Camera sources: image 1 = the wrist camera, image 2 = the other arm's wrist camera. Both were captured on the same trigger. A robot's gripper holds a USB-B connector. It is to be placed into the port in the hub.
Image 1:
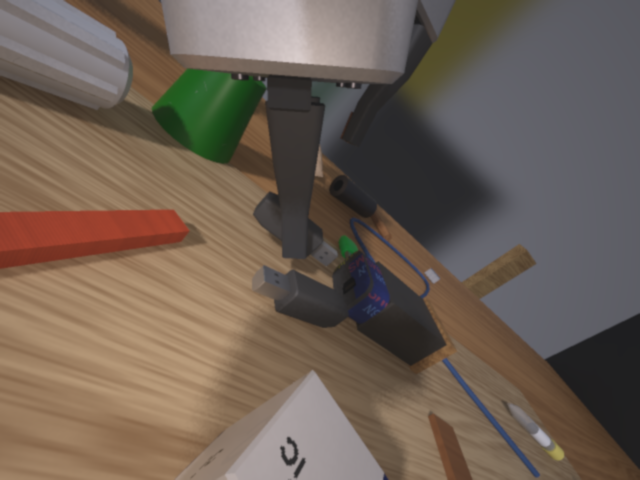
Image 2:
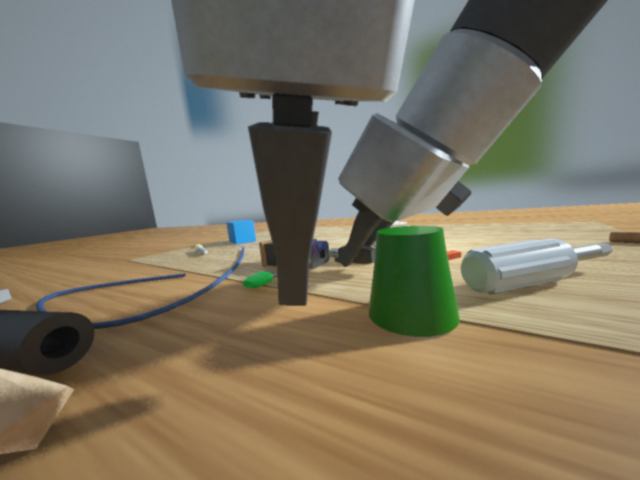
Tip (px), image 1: (331,257)
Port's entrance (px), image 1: (348,285)
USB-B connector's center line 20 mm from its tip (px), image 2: (349,254)
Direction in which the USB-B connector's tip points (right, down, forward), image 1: [0.73, 0.58, 0.37]
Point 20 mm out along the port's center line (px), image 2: (339,255)
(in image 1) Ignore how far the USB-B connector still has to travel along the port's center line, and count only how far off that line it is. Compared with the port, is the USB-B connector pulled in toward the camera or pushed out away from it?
Pushed out
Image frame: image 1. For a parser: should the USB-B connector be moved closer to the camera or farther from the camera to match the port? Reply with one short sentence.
It should be moved closer to the camera.
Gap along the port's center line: 15 mm
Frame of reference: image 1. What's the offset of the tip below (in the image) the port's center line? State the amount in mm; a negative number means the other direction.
-6
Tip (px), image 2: (331,252)
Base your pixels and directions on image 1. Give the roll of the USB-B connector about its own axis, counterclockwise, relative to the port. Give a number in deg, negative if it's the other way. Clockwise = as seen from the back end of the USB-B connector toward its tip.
0.0
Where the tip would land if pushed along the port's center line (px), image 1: (352,273)
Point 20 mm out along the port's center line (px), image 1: (319,263)
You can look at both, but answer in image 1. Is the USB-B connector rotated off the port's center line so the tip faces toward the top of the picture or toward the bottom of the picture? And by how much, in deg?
0.0°
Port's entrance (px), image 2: (322,254)
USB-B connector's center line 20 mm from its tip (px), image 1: (301,233)
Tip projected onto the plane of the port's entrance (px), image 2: (318,252)
